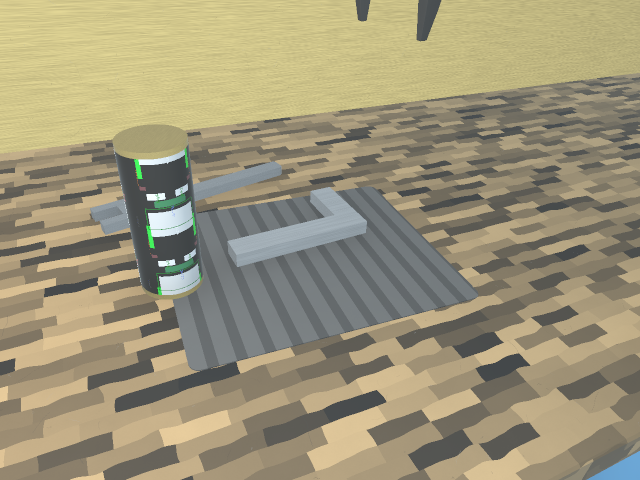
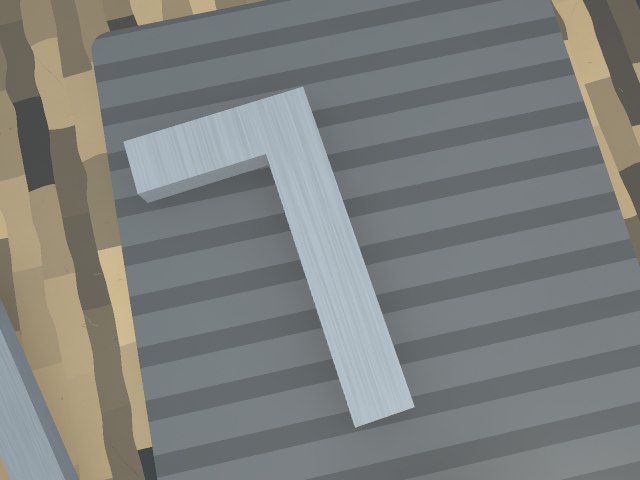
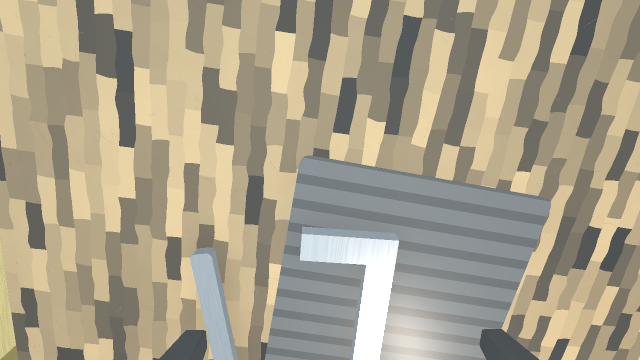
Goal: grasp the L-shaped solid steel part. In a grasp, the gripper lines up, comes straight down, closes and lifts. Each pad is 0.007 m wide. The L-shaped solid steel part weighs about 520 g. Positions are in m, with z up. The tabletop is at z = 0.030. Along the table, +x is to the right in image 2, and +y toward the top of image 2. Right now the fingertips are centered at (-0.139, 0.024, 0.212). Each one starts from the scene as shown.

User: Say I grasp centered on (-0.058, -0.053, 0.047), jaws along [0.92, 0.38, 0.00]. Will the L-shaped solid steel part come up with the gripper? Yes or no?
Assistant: No

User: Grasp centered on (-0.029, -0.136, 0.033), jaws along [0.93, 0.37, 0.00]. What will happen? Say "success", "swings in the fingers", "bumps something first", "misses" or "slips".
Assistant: swings in the fingers

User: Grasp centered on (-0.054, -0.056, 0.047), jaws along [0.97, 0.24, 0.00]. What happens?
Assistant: The fingers miss it, and close on air.

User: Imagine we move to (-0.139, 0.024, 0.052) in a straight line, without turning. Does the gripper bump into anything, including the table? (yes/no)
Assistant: no

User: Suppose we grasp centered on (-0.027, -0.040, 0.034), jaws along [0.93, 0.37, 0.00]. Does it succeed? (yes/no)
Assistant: no

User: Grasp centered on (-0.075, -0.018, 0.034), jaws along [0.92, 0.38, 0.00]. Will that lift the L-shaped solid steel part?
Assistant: No
